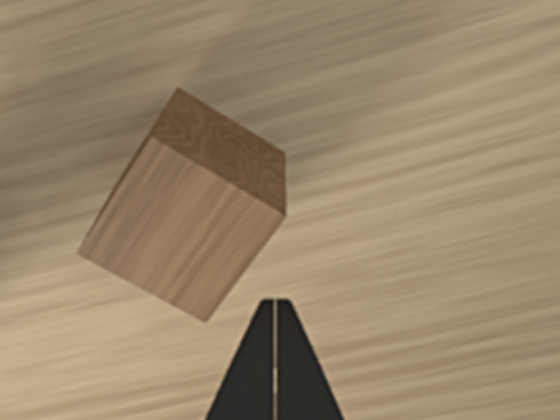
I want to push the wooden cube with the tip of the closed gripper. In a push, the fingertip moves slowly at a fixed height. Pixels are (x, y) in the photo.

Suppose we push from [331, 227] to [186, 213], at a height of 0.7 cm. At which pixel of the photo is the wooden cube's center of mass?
[190, 198]

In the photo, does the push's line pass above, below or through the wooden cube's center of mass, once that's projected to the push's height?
Below it

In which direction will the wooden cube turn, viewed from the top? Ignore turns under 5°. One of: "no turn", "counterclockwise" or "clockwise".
clockwise
